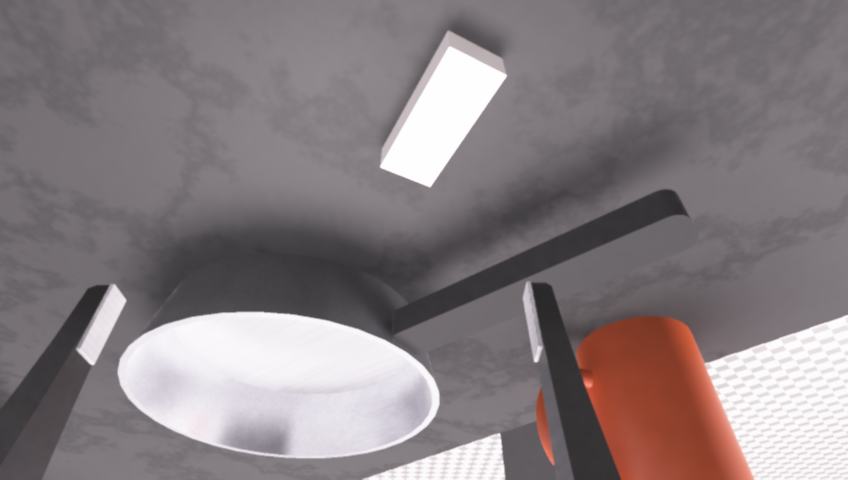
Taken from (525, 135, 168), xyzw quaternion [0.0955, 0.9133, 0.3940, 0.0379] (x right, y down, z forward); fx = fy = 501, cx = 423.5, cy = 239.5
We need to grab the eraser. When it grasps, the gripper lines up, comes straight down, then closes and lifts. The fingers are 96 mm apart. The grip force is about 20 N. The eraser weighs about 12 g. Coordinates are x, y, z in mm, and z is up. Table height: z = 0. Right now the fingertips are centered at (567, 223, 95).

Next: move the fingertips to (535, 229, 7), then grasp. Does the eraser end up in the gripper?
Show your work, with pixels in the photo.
Open fingertips: (311, 93) and (580, 91)
Their height above the table: 7 mm
Way in: clear.
The fingers overlap it by 5 mm from their tips.
Width at the pads: 26 mm
Once gripped, the pads press on it about 20° from head-on.
Weight: about 12 g
Center of mass: (438, 115), 12 mm horizontally from the middle of where it's gripped
The pads can hold that.
Answer: Yes.

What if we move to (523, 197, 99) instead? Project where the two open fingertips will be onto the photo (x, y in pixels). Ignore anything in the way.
(239, 190) and (763, 187)

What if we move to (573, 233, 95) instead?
(126, 319) and (503, 317)
